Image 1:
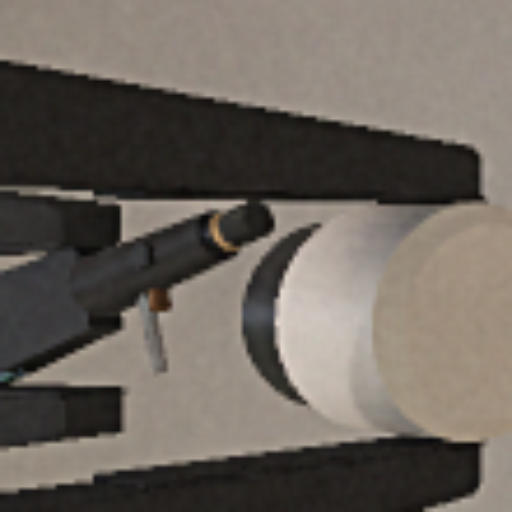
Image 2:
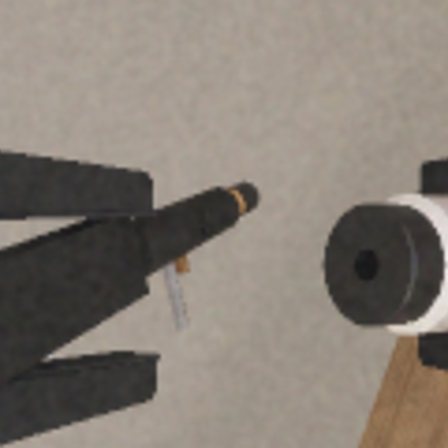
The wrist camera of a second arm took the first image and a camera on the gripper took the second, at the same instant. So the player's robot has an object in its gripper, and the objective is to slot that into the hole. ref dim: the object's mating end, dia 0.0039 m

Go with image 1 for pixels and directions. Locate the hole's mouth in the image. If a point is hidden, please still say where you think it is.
(329, 314)
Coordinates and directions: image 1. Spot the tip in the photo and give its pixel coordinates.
(259, 218)
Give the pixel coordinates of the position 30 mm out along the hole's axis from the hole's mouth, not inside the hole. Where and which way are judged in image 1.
(163, 305)
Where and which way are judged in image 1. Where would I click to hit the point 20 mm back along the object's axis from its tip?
(124, 276)
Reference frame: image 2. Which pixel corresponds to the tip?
(247, 195)
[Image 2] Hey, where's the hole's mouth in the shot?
(366, 265)
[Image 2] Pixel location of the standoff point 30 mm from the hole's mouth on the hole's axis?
(193, 268)
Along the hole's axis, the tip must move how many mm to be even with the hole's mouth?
18.4 mm
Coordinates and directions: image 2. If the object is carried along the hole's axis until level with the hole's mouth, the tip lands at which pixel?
(347, 200)
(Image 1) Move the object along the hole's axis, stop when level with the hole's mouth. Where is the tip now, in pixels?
(365, 217)
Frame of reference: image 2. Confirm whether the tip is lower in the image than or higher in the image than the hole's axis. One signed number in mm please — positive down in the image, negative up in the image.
-9.0
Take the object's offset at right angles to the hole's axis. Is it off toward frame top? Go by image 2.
Yes
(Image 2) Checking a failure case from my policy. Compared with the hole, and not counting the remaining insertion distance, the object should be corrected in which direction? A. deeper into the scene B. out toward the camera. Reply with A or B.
B
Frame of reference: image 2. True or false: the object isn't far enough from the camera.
False
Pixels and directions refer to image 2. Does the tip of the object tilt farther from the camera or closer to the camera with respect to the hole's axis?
Farther
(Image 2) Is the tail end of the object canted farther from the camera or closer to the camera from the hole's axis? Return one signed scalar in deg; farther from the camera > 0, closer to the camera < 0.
-13.2
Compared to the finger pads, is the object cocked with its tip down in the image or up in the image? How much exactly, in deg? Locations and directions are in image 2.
15.7 deg up
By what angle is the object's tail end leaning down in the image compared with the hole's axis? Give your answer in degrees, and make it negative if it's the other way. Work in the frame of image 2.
17.5
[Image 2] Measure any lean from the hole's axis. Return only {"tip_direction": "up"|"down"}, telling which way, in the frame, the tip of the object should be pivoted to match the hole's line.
{"tip_direction": "down"}
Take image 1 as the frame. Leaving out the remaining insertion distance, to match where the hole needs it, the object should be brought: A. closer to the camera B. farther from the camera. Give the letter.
A
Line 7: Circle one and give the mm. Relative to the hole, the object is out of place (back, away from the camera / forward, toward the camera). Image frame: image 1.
Back, away from the camera, 3.3 mm
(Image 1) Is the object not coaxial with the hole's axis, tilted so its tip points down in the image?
No
